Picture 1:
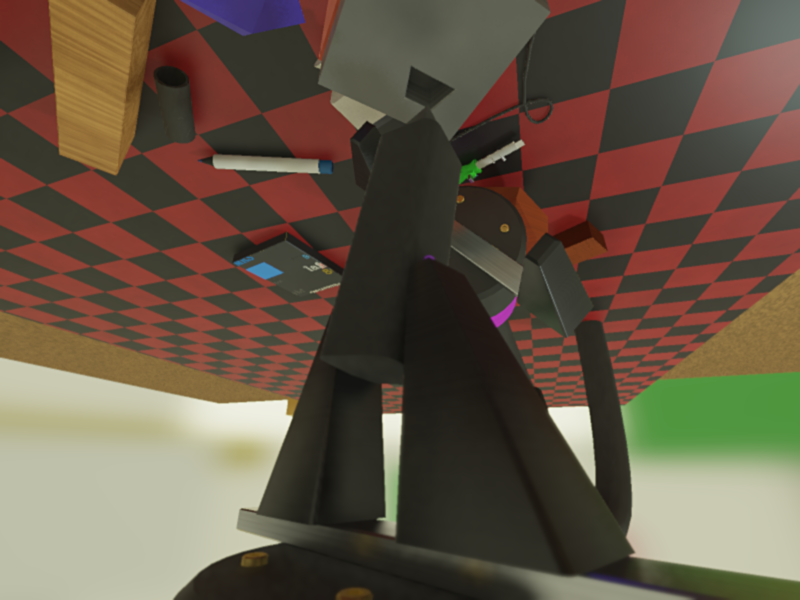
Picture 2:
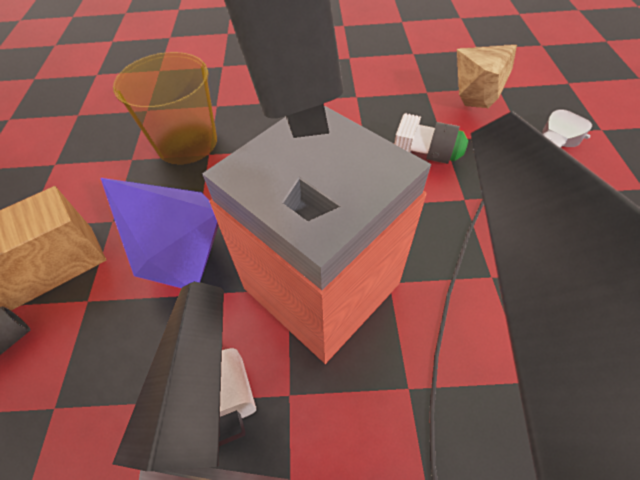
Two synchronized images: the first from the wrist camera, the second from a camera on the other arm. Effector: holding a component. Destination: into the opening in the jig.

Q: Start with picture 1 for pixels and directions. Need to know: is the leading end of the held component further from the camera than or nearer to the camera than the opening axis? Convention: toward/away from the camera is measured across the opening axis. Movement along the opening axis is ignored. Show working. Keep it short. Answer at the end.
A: Picture 1: tip at [426, 129], opening at [425, 91]
Picture 2: tip at [305, 123], opening at [307, 201]
Let g be the gap along the axis, d the offset away from picture 1's camera, and s the offset to the right in picture 1
s ≈ -0.2 mm
In picture 1 it looks 11.5 mm out along the axis: 0.58 g + 0.81 d = 11.5
In picture 2 it looks 23.1 mm out along the axis: 0.65 g - 0.73 d - 0.2 s = 23.1
Solving: g = 28.5 mm, d = -6.2 mm
Final answer: Nearer
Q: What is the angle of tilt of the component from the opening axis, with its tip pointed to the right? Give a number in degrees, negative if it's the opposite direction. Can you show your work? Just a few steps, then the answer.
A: Tip at [426, 129]
50 mm back along its center line: [402, 249]
If it were straight, that would be at [429, 251]
The difference has a component of 27.7 px to the left
At about 3.45 px/mm, that's 27.7 / 3.45 = 8.0 mm
Its back end leans asin(8.0 / 50) = 9° that way, so its tip points to the right
Final answer: 9
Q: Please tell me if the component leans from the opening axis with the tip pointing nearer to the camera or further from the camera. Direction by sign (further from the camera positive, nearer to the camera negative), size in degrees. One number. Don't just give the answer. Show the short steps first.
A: If it were straight, the component would be seen about 40° from end-on
It's seen about 40° from end-on
Its back end leans 40 - 40 = 0°
Final answer: 0
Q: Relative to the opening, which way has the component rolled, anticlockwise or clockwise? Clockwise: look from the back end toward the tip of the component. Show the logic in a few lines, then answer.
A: Across its tip, its midline runs from [414, 133] to [438, 124]
Matched to the opening, that would run from [419, 138] to [433, 119]
So it's rolled about 32° clockwise
Final answer: Clockwise
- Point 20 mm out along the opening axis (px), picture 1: [426, 127]
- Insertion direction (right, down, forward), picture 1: [0.01, -0.90, 0.43]
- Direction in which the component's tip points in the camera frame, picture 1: [0.17, -0.89, 0.43]
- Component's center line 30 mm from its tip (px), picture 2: [279, 17]
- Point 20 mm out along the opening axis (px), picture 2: [303, 158]
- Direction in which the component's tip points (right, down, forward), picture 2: [0.20, 0.59, 0.78]
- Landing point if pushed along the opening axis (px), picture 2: [310, 188]
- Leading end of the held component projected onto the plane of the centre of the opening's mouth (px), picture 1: [424, 77]
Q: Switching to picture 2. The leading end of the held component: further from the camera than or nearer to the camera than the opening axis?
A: Further
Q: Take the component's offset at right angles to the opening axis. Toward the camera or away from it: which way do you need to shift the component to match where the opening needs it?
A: Toward
